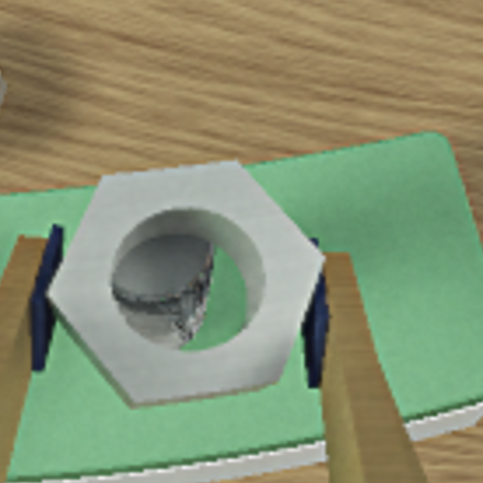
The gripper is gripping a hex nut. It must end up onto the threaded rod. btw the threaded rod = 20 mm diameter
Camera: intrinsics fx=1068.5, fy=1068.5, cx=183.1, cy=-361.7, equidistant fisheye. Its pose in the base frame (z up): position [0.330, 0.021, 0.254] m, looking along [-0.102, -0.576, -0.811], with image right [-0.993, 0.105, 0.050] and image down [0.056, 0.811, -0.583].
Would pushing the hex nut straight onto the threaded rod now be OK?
No. Swing the hex nut's rear end 4 degrees to the left and 4 degrees toward the top of the picture, pivoting on its leading end. Shift the hex nut 4.1 mm to the left and 10.0 mm toward the top of the picture. Then slide it straight on.

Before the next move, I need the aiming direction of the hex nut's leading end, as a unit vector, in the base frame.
[0.05, 0.15, -0.99]

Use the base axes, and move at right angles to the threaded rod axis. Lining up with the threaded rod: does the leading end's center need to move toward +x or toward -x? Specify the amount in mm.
+x, 2.9 mm

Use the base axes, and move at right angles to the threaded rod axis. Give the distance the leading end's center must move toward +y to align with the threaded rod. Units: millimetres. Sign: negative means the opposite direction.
-10.2

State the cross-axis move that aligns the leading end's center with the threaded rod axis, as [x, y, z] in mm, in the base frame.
[2.9, -10.2, -2.4]

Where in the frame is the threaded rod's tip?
(150, 239)

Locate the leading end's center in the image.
(177, 298)

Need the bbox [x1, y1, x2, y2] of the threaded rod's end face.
[90, 185, 210, 294]

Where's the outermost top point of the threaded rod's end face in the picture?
(151, 185)

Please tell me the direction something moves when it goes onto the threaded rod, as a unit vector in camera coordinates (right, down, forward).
[-0.01, 0.75, 0.66]

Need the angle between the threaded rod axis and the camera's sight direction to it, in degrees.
16 degrees

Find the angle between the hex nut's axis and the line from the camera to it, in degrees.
10 degrees

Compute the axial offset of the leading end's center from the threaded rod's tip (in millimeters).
2.1 mm

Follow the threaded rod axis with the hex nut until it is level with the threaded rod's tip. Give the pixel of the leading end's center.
(177, 301)

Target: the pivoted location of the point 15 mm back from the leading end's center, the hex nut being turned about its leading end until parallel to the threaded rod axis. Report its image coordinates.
(178, 274)

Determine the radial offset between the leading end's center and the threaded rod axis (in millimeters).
10.8 mm
